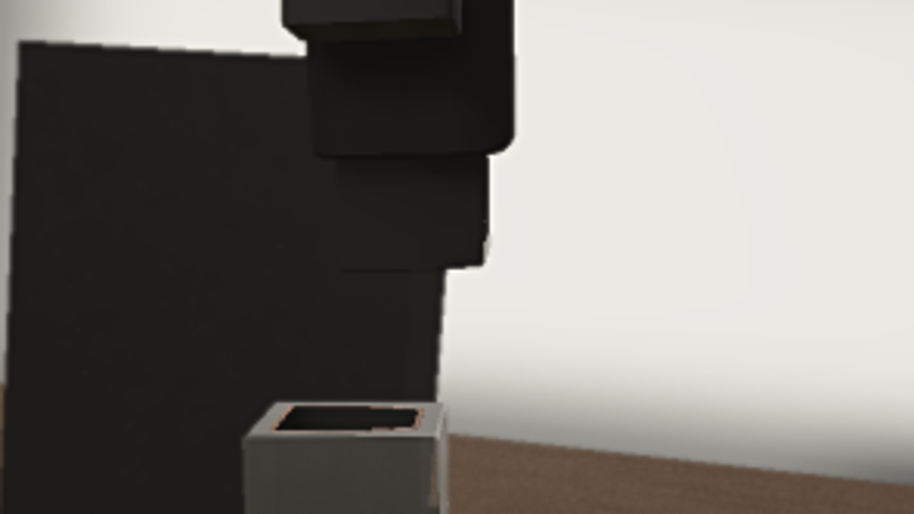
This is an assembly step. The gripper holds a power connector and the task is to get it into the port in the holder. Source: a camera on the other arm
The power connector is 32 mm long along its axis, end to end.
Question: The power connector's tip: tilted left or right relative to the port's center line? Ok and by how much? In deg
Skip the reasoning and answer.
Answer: Right, 0.7°
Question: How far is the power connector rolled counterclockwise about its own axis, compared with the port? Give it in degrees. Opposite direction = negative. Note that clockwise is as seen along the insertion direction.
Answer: -2.9
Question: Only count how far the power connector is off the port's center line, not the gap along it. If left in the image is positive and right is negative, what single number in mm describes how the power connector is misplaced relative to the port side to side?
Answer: -7.5 mm
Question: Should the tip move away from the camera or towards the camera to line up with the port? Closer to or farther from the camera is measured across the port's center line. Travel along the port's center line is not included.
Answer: Away
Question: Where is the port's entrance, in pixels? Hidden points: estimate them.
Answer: [349, 418]
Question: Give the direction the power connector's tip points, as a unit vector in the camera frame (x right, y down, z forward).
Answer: [0.04, 0.98, 0.20]
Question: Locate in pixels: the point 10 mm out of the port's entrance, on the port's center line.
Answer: [347, 327]
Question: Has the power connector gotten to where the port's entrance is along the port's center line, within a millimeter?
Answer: No
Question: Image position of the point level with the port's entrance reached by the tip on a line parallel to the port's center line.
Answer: [421, 435]
